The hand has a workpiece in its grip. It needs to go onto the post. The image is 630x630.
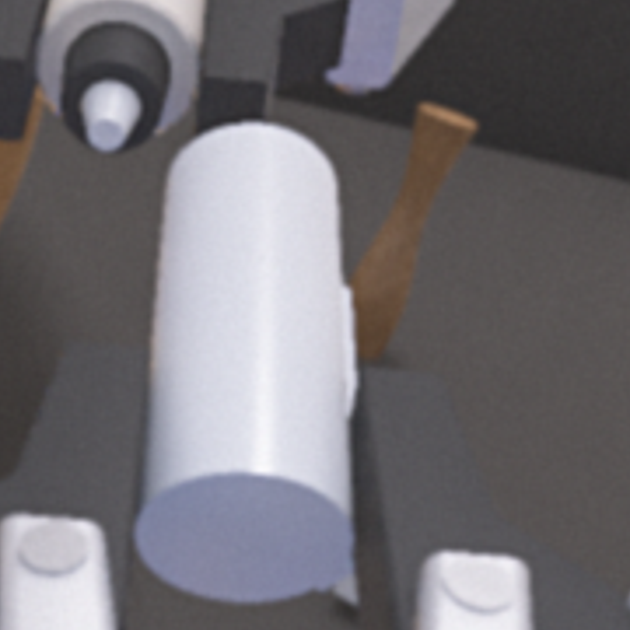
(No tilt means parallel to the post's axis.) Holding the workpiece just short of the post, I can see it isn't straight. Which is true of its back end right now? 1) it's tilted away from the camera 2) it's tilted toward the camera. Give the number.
1
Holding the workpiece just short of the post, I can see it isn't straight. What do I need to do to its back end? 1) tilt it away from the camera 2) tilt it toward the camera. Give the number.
2
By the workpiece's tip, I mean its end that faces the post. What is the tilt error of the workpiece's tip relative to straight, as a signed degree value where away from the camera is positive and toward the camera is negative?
-8.3°
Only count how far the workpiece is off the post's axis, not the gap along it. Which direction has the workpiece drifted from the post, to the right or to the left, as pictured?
It has drifted to the right.
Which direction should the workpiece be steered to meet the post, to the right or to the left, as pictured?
It should be steered to the left.
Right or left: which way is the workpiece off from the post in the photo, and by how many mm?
Right, 15.1 mm
